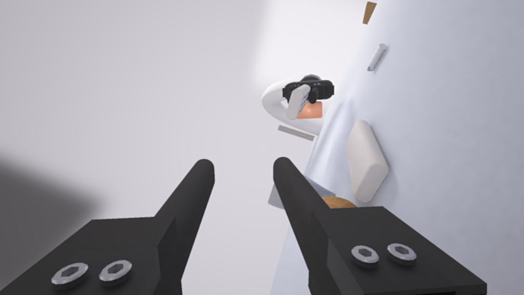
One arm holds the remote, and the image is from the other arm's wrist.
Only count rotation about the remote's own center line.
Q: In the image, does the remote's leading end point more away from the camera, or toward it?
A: Toward

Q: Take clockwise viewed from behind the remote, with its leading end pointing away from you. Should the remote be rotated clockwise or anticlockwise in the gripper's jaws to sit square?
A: Clockwise
